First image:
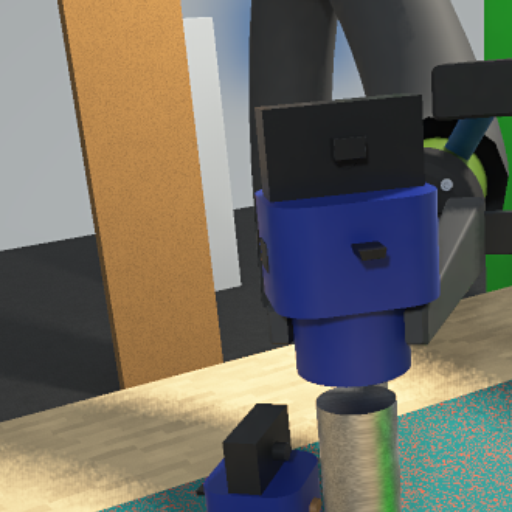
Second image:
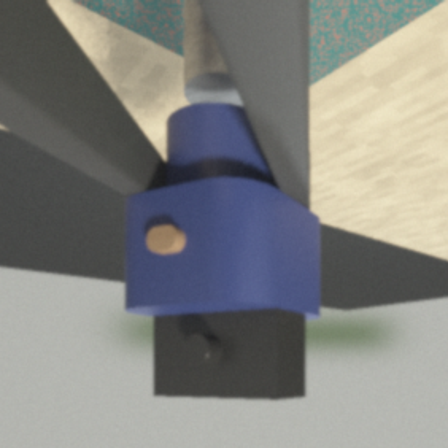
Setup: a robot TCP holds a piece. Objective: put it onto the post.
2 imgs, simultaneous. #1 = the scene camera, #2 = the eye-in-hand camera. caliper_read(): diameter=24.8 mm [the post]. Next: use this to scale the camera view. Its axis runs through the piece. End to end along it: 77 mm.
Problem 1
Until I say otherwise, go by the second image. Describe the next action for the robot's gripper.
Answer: It's lined up and straight, so guide it straight on.
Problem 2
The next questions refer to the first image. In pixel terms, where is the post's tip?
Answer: (356, 399)
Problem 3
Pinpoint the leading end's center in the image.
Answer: (353, 366)
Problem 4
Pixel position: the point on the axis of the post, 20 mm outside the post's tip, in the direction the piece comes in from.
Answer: (352, 336)
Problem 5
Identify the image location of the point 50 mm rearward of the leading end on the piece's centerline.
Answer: (343, 200)
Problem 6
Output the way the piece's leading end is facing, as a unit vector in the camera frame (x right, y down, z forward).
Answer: [0.08, 0.94, 0.34]
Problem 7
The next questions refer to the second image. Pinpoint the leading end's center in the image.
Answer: (228, 134)
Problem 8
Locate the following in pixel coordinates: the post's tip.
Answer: (228, 99)
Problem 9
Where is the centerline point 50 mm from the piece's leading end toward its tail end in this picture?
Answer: (228, 305)
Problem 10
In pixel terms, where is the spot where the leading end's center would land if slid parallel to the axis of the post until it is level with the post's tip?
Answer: (228, 99)
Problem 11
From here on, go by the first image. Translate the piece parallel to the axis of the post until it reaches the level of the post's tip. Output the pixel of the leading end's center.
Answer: (356, 399)
